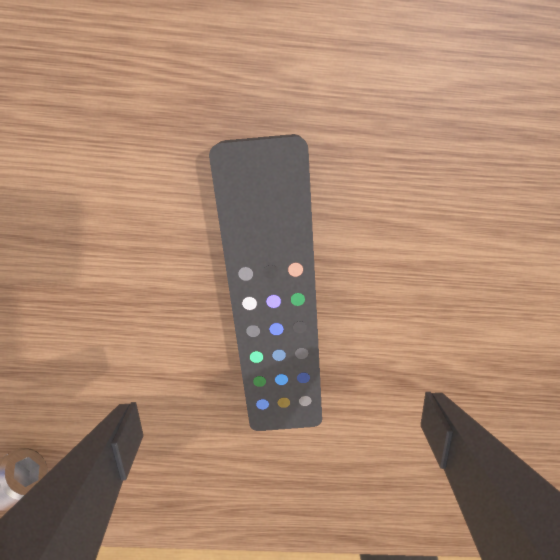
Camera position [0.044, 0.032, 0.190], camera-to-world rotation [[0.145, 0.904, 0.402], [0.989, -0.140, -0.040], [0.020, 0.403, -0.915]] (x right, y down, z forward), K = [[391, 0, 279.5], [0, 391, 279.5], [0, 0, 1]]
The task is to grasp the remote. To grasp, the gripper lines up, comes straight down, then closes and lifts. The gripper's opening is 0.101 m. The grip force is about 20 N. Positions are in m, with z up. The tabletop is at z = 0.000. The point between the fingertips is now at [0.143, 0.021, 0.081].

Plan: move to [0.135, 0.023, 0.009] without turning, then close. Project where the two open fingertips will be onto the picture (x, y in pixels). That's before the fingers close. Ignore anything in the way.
[183, 303] and [378, 296]

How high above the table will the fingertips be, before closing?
0.009 m

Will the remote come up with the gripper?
Yes.

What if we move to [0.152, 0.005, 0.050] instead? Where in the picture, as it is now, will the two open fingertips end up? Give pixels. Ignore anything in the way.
[134, 385] and [362, 377]

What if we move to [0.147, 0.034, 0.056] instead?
[192, 375] and [432, 367]

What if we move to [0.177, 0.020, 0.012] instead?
[194, 373] and [375, 367]

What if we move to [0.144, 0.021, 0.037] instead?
[170, 350] and [388, 342]

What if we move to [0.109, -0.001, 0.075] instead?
[57, 335] and [353, 325]

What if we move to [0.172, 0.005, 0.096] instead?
[107, 516] and [391, 505]

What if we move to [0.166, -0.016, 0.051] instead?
[96, 417] and [317, 409]
